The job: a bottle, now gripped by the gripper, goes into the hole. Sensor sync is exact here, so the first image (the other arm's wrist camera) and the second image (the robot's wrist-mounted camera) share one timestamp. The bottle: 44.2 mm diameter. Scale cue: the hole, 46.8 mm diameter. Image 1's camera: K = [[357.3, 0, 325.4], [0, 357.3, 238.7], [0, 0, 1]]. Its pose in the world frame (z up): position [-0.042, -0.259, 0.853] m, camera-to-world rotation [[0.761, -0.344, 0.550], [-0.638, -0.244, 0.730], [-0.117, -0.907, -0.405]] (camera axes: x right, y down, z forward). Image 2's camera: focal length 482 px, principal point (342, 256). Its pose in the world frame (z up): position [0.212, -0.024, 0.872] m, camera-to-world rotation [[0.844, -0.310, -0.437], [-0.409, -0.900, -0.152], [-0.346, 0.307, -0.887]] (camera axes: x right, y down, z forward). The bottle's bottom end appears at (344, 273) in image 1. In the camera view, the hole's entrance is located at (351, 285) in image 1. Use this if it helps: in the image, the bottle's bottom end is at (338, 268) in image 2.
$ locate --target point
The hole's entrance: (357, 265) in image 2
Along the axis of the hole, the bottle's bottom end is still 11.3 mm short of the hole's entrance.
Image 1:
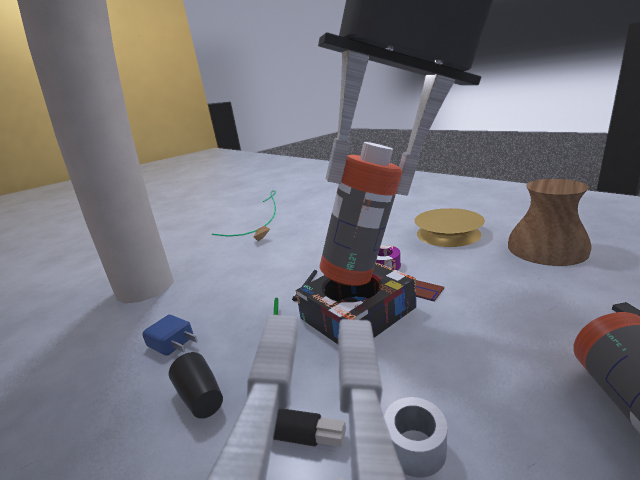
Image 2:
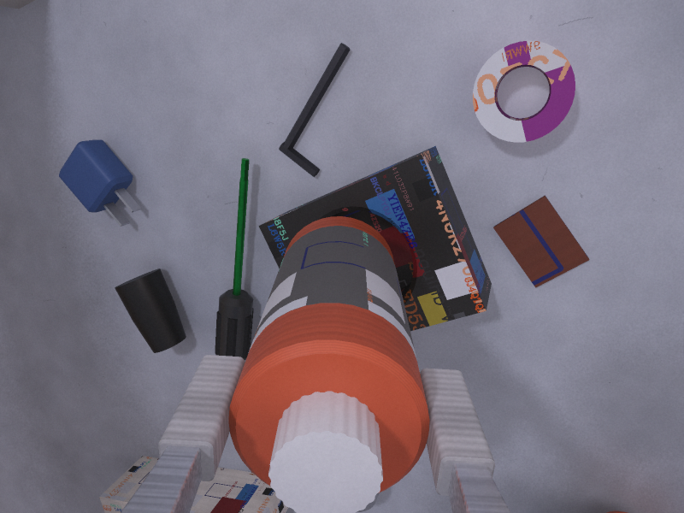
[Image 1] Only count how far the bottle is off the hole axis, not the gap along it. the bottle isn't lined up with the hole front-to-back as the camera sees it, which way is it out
back, away from the camera
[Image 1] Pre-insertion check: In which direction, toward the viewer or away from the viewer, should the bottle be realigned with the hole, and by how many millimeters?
Toward the viewer, 1.3 mm
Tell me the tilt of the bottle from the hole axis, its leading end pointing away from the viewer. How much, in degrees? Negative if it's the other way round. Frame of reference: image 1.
-3
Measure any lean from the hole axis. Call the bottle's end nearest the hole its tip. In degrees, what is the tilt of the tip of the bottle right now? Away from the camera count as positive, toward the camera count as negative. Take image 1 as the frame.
-3°
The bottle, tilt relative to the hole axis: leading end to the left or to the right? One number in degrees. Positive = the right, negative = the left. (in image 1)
-19
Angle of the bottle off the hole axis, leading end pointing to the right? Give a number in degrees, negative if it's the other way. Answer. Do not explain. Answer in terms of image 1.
-19
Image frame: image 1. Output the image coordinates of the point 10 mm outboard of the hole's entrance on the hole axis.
(350, 275)
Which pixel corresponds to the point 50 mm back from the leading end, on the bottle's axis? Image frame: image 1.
(359, 217)
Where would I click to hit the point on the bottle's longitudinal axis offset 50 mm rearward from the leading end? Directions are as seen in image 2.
(334, 330)
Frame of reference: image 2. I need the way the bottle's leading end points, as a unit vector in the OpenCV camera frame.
[0.02, -0.35, 0.93]
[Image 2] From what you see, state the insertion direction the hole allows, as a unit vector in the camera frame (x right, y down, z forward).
[0.35, -0.31, 0.89]
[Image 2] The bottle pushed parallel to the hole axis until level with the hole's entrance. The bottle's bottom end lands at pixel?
(348, 259)
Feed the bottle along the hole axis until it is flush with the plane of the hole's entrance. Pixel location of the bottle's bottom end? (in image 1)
(345, 285)
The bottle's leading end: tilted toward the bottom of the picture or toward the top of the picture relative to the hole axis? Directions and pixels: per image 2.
up
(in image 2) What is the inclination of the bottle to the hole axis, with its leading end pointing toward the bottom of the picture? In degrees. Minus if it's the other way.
-2
